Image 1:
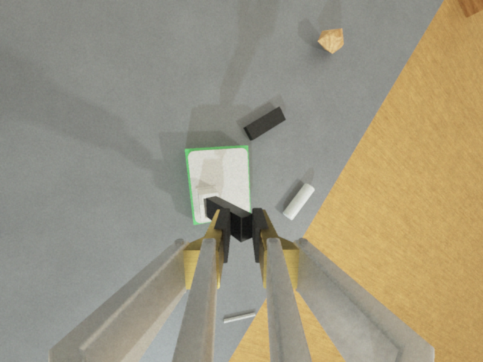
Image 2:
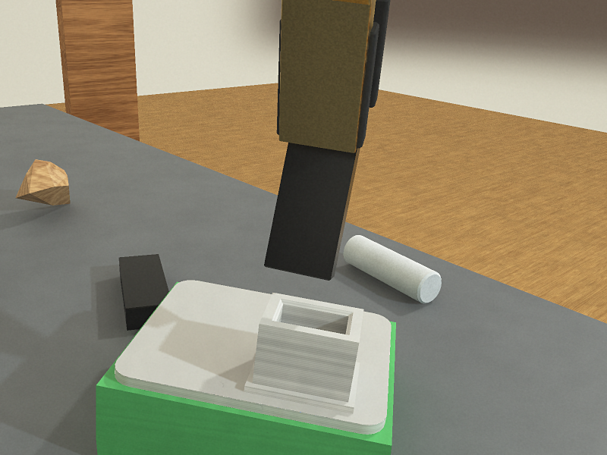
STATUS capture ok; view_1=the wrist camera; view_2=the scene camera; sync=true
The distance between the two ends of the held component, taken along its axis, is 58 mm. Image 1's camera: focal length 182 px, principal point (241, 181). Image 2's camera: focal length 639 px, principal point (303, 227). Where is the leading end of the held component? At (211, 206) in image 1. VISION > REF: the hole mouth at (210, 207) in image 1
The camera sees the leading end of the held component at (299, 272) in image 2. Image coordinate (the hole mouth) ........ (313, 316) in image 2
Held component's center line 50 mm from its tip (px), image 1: (240, 224)
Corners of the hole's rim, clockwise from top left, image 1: (203, 198), (214, 197), (216, 215), (205, 217)
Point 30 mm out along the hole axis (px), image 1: (214, 218)
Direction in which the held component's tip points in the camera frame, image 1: [-0.60, -0.18, 0.78]
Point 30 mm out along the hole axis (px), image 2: (326, 228)
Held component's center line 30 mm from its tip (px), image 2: (318, 176)
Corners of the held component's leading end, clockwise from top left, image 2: (265, 266), (272, 264), (332, 277), (328, 280)
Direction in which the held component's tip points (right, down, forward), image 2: [-0.20, 0.98, 0.04]
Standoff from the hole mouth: 14.2 mm
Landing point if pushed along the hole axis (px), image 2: (294, 312)
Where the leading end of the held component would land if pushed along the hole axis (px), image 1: (209, 201)

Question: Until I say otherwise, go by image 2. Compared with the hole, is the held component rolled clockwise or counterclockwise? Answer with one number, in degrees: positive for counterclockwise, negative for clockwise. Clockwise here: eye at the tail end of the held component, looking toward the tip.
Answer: -3

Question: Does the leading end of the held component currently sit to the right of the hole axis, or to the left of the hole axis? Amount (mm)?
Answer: Left, 6.2 mm

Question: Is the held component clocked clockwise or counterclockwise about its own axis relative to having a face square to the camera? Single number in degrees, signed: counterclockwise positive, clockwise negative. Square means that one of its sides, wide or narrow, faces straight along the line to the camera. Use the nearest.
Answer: -8

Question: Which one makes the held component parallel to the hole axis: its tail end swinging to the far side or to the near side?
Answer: Near side

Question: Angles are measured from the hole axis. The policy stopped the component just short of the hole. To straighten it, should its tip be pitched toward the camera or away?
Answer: Its tip should be pitched away from the camera.

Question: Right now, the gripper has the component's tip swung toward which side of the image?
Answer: Left

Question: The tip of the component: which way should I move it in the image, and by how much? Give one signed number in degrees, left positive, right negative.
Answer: -3°

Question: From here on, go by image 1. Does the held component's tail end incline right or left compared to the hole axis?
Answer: Right
